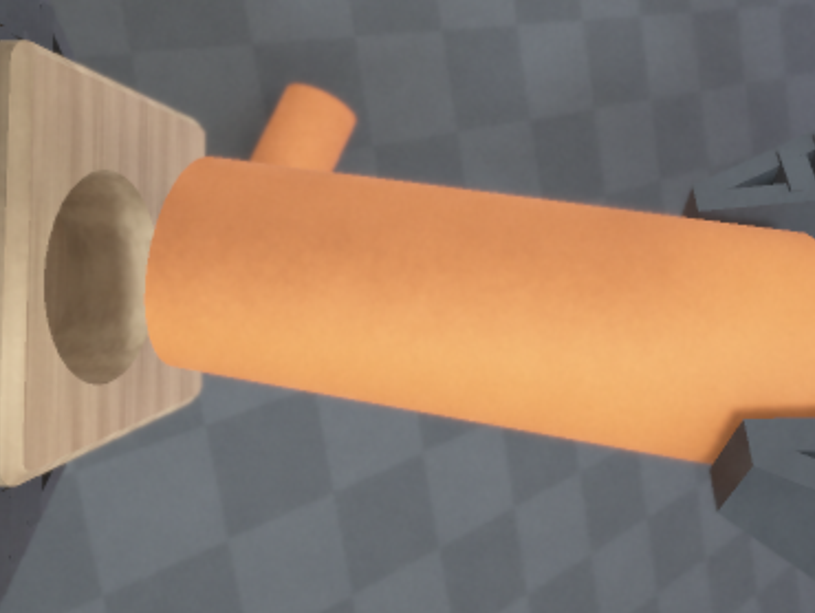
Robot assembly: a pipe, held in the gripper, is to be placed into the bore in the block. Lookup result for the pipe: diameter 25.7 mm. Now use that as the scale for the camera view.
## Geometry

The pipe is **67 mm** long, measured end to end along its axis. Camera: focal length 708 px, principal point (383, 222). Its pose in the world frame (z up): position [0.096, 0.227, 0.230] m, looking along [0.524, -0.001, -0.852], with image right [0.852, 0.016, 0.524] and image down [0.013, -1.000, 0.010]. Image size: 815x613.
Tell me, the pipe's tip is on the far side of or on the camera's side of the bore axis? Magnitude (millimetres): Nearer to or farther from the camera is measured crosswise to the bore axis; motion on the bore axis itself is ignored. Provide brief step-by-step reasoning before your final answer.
Tip at (198, 261), bore at (109, 276)
Gap along the axis ≈ 10.8 mm
Pushed straight in, it lands at (115, 260)
Its miss has a component of 6.0 px away from the camera
Scale that way ≈ 4.23 px/mm
Offset = 6.0 / 4.23 = 1.4 mm
Answer: far side, 1.4 mm
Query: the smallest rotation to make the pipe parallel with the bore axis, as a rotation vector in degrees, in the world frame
[-5, 1, 6]
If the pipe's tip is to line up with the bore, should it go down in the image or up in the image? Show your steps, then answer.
Tip at (198, 261), bore at (109, 276)
Gap along the axis ≈ 10.8 mm
Pushed straight in, it lands at (115, 260)
Its miss has a component of 15.1 px up in the image
Scale that way ≈ 8.13 px/mm
Offset = 15.1 / 8.13 = 1.9 mm
Answer: down
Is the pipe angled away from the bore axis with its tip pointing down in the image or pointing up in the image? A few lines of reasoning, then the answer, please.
Tip at (198, 261)
50 mm back along its center line: (620, 326)
If it were straight, that would be at (623, 261)
The difference has a component of 64.6 px down in the image
At about 9.03 px/mm, that's 64.6 / 9.03 = 7.2 mm
Its tail end leans asin(7.2 / 50) = 8° that way, so its tip points up in the image
Answer: up
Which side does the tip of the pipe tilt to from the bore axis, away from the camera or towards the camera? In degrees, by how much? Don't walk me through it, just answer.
away, 1 deg
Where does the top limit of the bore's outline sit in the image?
(112, 170)
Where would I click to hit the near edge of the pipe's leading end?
(147, 259)
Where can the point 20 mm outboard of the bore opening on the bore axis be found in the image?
(267, 276)
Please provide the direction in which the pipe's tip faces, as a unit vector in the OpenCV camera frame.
[-0.98, -0.14, 0.16]
